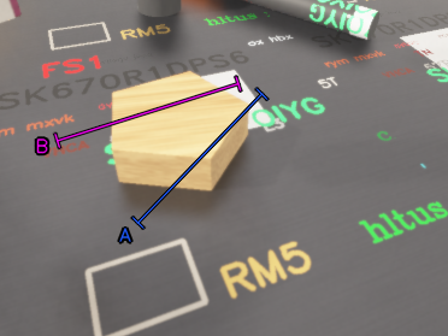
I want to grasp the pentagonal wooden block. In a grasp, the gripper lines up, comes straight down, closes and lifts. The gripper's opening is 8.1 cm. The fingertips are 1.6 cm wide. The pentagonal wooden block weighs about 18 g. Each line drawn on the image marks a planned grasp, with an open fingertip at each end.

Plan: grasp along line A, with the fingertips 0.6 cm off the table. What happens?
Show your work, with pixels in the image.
Open fingertips: (138, 222) and (261, 94)
Way in: clear.
The fingers overlap it by 1.0 cm from their tips.
Width at the pads: 4.2 cm
Once gripped, the pads press on it about 20° from head-on.
Weight: about 18 g
Center of mass: (177, 128), 1.7 cm horizontally from the middle of where it's gripped
The pads can hold that.
Answer: It's held firmly, and lifts cleanly.
